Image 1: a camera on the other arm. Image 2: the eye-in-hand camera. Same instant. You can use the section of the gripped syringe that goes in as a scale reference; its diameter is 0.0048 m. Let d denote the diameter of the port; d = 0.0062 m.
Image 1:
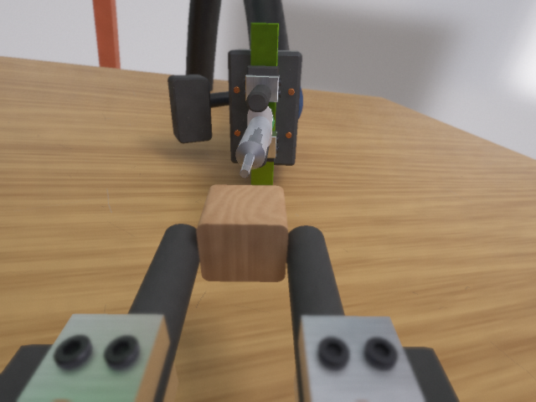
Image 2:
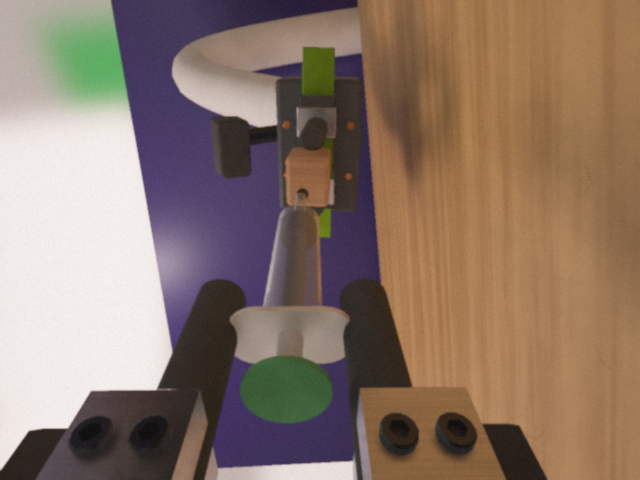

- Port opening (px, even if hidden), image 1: (262, 203)
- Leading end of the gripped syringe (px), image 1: (244, 173)
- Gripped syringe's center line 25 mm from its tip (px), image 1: (250, 155)
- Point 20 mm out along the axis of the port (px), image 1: (263, 178)
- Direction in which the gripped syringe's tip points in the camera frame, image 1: [-0.06, 0.45, -0.89]
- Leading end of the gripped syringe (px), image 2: (300, 196)
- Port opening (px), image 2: (302, 194)
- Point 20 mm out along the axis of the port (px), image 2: (298, 208)
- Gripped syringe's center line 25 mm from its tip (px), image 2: (298, 223)
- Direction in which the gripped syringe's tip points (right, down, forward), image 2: [-0.02, -0.49, 0.87]
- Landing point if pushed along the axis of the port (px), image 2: (306, 178)
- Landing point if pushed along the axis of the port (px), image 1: (240, 207)

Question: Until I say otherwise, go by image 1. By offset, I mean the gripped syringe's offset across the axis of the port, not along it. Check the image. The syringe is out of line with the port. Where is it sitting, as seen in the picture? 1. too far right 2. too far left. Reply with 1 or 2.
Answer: 2

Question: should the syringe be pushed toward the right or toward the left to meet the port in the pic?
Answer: toward the right

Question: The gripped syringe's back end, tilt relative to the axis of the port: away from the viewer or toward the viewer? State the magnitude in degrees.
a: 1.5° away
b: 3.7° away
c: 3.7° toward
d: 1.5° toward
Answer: b

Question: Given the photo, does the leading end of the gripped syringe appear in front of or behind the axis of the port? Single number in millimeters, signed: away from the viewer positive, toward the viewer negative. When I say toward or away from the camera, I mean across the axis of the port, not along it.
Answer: 2.4

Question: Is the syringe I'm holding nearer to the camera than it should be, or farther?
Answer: It's farther than it should be.

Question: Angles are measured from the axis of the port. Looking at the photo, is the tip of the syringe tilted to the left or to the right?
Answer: To the left.

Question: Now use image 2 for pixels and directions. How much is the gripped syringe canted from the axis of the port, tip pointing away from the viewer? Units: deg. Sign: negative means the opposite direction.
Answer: -2.6
